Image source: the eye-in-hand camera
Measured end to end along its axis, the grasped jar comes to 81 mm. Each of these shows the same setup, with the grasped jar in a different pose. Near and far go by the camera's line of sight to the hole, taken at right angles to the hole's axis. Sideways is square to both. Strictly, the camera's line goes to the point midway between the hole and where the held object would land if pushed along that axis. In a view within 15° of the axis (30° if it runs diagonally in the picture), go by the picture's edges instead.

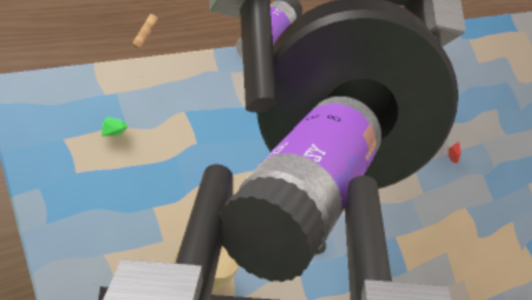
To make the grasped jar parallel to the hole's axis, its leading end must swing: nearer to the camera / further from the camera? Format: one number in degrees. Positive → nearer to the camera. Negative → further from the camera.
7
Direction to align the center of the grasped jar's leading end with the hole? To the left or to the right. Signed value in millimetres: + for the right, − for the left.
7
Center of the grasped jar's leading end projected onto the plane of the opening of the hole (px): (343, 121)

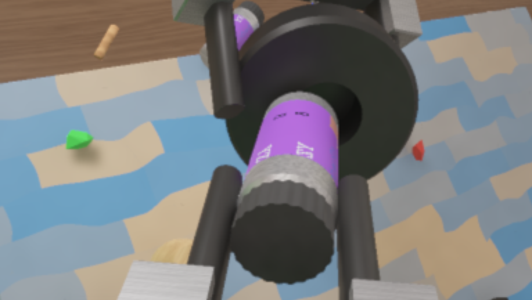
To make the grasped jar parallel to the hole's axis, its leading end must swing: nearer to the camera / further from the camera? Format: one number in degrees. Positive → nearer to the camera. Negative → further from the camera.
2
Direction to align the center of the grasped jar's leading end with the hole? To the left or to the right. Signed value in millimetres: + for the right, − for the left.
11
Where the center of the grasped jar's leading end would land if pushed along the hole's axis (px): (299, 117)

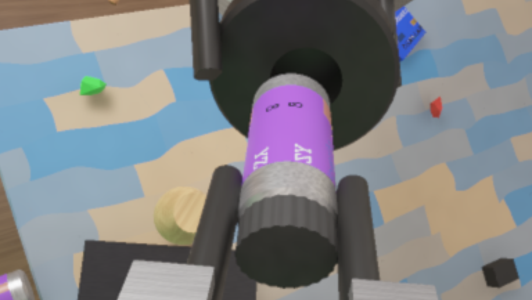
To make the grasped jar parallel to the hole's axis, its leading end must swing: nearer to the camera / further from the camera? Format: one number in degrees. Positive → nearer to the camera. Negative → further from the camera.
-3
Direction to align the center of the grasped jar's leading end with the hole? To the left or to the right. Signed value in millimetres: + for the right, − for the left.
6
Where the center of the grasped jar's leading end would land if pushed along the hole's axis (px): (293, 81)

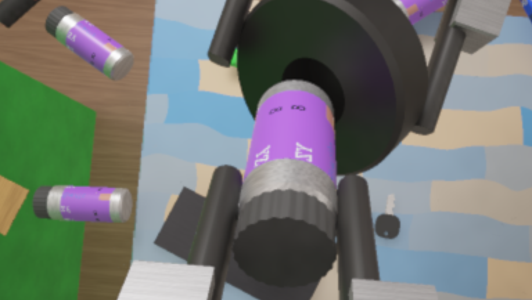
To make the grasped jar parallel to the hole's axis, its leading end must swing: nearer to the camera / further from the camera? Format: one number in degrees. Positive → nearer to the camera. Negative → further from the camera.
25
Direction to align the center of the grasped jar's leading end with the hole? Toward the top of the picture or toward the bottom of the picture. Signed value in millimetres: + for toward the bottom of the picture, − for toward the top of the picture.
-2
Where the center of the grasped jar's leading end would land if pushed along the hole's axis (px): (310, 101)

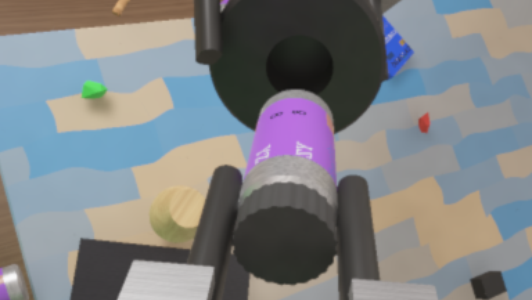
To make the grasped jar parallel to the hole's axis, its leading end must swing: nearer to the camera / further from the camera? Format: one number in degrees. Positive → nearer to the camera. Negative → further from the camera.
3
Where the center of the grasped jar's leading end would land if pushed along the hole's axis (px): (298, 84)

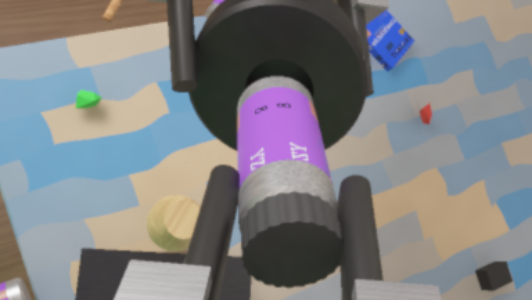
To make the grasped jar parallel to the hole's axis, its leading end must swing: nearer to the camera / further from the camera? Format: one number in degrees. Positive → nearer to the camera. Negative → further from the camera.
-1
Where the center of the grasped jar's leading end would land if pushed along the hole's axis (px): (279, 77)
